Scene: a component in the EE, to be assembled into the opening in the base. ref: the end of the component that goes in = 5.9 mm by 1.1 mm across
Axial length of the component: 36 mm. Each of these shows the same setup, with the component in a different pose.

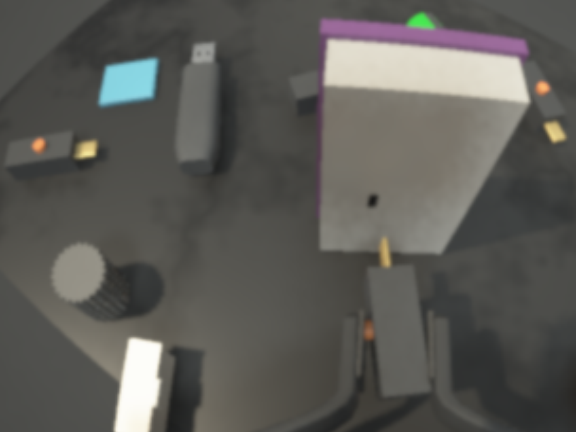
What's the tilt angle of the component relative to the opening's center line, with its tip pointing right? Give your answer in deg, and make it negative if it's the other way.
-5.7
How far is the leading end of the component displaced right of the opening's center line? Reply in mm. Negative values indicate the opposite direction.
2.4
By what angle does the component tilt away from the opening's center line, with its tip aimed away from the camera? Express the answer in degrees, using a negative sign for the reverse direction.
-0.8
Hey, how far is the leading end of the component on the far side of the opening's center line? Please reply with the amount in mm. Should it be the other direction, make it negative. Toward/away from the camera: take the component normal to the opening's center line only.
0.2
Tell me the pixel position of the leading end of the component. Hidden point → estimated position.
(383, 242)
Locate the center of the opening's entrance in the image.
(372, 201)
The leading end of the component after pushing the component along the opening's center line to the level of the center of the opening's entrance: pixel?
(382, 201)

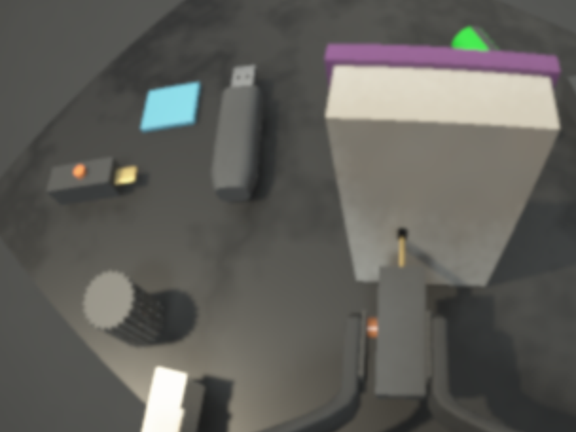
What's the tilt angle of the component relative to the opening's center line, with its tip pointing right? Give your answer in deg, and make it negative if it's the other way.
-1.9
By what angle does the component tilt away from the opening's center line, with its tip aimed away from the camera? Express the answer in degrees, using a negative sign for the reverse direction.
-0.9
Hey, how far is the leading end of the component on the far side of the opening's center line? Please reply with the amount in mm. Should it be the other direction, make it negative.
4.1
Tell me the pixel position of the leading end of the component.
(402, 242)
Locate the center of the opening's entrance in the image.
(402, 234)
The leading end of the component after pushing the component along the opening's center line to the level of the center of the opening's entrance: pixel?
(402, 242)

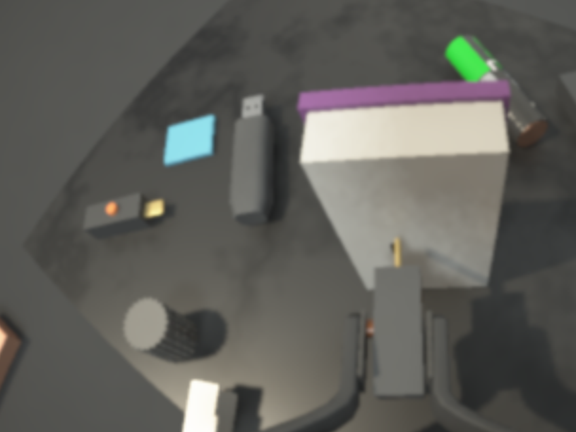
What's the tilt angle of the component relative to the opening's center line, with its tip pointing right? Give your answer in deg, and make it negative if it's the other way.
-1.6
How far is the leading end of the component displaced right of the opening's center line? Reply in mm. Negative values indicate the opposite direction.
0.5
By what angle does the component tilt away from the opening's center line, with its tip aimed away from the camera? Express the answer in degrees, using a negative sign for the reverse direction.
0.1
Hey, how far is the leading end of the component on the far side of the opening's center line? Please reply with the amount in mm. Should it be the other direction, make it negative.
-7.7
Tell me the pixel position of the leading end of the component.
(398, 242)
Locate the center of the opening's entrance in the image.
(395, 248)
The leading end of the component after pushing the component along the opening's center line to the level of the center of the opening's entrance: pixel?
(398, 236)

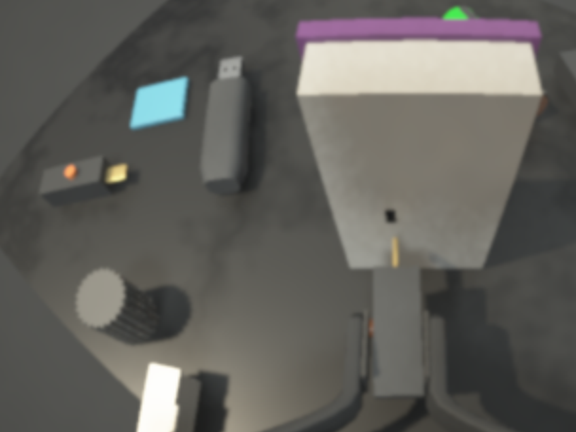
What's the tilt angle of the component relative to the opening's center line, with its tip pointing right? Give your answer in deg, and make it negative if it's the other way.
-2.1
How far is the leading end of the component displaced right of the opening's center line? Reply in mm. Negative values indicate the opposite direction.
1.1
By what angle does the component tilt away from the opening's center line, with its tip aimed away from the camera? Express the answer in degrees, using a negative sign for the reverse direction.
-1.2
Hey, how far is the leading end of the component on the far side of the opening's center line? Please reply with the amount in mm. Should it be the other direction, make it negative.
8.4
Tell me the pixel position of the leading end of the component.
(395, 242)
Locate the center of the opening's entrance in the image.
(390, 216)
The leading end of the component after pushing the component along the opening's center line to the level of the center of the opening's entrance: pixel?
(395, 232)

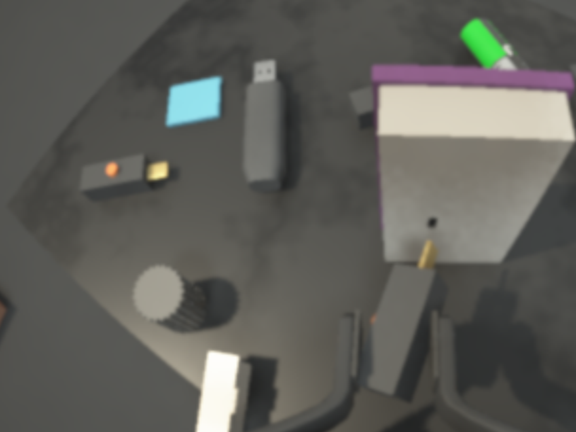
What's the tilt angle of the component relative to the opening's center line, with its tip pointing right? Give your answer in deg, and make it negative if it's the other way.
18.0
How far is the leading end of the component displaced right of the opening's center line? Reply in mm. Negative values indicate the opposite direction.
0.1
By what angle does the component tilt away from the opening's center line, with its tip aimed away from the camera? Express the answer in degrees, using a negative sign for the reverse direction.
2.6
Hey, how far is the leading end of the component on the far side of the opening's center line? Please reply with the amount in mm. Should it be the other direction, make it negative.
-9.0
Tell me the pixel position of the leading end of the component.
(433, 245)
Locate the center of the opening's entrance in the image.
(432, 222)
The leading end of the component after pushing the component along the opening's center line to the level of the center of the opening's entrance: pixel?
(432, 208)

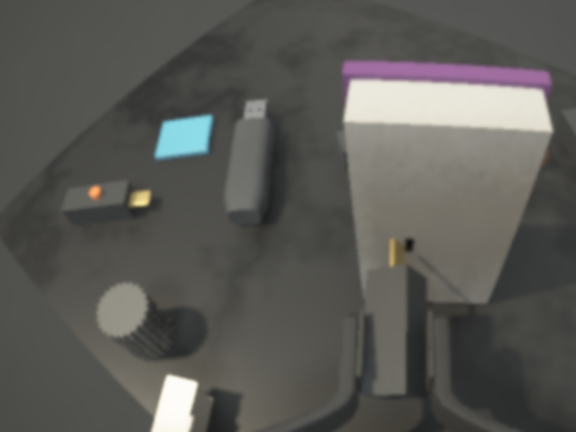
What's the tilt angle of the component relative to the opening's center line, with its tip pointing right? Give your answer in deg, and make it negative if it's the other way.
-1.8
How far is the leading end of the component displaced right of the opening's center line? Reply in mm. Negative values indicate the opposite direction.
-2.8
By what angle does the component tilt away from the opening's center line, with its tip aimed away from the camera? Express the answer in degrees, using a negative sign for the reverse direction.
-7.7
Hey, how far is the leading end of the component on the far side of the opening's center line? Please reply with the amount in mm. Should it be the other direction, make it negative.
-3.3
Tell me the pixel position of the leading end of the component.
(397, 242)
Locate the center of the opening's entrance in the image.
(409, 245)
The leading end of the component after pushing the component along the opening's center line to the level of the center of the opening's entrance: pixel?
(398, 237)

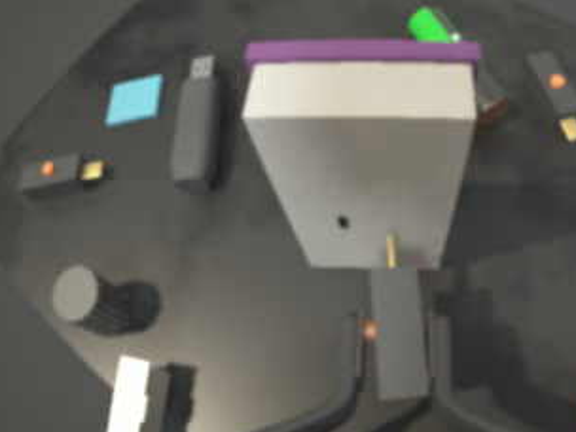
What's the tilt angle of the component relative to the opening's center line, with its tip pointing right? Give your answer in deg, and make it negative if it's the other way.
-6.1
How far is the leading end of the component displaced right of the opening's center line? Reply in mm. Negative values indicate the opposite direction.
11.0
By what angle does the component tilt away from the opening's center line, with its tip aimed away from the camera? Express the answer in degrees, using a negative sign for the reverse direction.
-4.3
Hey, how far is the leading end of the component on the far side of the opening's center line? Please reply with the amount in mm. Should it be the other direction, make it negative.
1.1
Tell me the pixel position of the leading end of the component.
(390, 239)
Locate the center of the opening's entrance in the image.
(343, 222)
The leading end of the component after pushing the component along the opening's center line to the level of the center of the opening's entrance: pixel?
(390, 226)

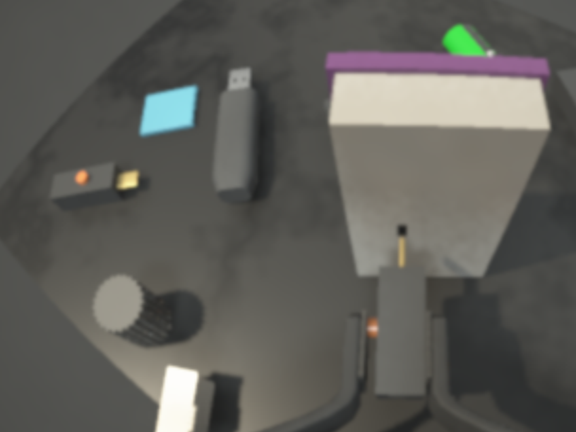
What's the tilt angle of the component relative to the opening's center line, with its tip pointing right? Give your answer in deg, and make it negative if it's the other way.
0.0
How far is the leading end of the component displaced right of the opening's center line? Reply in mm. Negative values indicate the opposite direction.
0.0
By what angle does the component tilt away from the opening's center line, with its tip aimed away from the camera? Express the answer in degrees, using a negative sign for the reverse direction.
0.0
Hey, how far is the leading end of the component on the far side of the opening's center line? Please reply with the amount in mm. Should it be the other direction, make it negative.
0.0
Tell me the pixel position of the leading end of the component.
(402, 242)
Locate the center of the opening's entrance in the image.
(402, 230)
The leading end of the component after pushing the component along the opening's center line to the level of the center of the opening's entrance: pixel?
(402, 230)
